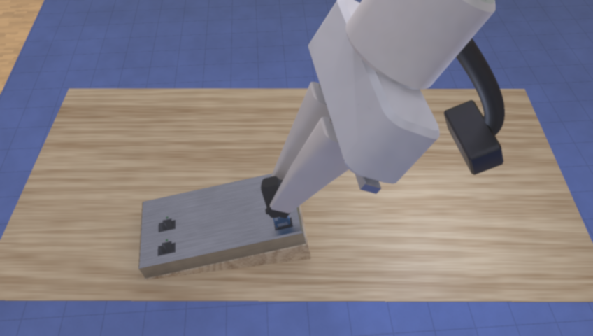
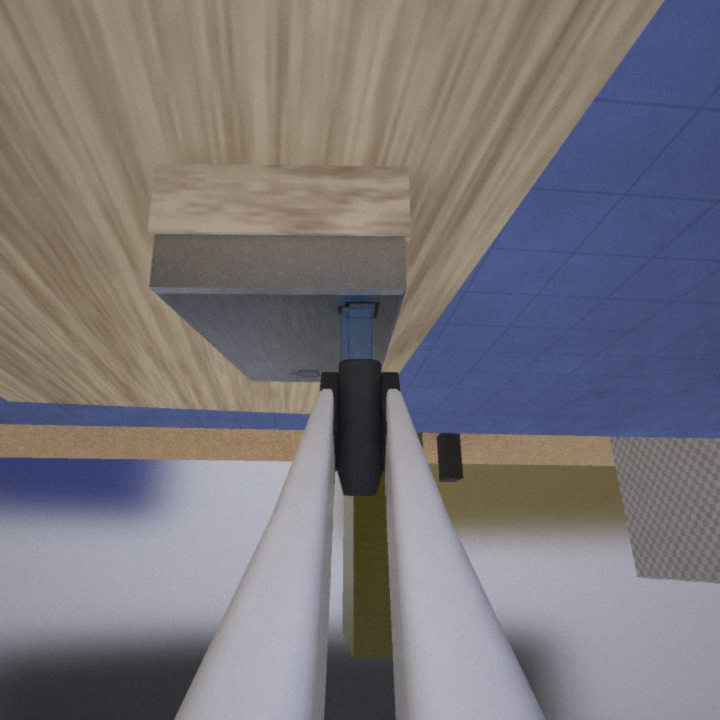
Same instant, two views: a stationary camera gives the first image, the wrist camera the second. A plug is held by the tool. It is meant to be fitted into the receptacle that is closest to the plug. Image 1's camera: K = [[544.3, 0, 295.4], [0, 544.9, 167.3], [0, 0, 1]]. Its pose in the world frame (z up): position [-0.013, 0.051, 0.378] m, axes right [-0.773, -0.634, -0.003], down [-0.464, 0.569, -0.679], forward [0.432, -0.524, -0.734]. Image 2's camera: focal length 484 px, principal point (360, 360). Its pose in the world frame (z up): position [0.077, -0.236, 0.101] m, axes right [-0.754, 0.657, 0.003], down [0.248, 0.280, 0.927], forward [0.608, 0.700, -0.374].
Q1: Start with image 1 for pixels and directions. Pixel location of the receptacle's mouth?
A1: (283, 223)

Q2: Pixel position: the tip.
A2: (282, 222)

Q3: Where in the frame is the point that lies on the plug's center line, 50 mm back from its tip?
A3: (270, 182)

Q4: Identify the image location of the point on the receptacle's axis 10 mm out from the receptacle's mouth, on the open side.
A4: (281, 216)

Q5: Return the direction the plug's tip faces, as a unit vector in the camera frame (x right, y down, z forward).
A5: [0.16, 0.65, 0.74]

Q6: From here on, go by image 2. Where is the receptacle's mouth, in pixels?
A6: (361, 310)

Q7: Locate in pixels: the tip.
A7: (360, 314)

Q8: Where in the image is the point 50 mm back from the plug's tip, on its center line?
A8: (360, 492)

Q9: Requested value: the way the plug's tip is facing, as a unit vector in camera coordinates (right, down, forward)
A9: [0.00, -0.97, 0.22]

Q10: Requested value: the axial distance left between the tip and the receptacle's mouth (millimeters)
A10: 1.2 mm

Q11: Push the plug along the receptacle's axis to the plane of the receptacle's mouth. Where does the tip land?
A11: (360, 310)

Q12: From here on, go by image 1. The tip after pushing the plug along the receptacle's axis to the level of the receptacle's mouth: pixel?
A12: (282, 223)
